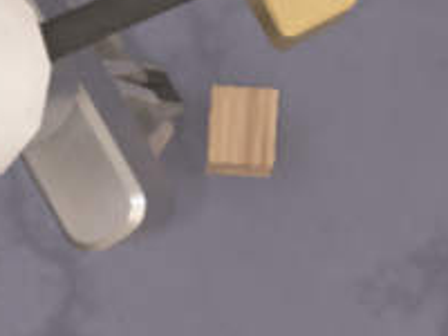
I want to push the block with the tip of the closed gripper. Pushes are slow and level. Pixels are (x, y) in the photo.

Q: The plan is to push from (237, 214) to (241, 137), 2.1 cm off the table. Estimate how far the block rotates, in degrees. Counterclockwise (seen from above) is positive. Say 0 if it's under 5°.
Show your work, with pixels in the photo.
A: In the photo, it goes mostly up.
The center of mass is at (241, 132).
The push's line passes through the center of mass.
Pushing up, through the center of mass, slides it with almost no turn.
Answer: 0
